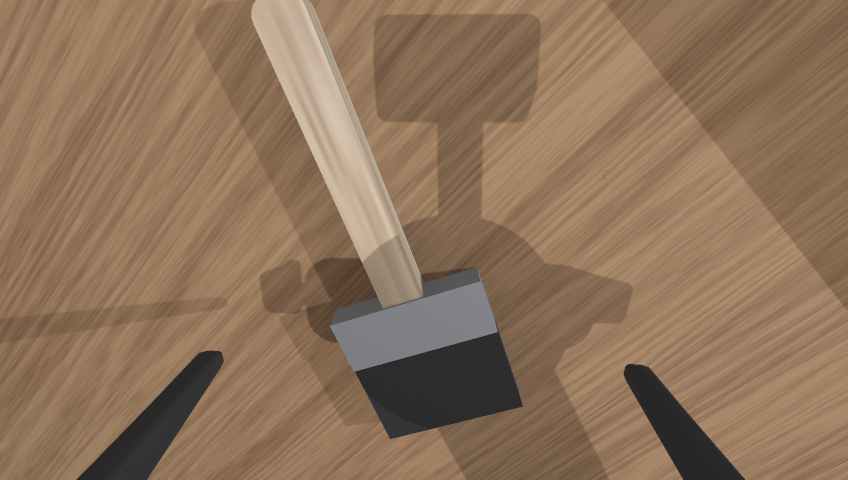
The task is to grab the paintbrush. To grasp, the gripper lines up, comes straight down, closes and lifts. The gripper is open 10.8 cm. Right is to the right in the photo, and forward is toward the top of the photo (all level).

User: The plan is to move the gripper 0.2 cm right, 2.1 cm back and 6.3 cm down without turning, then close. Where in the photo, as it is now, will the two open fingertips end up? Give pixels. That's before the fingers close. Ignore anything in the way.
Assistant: [306, 300] and [554, 308]

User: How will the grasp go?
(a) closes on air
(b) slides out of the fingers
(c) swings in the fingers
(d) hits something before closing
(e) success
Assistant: e
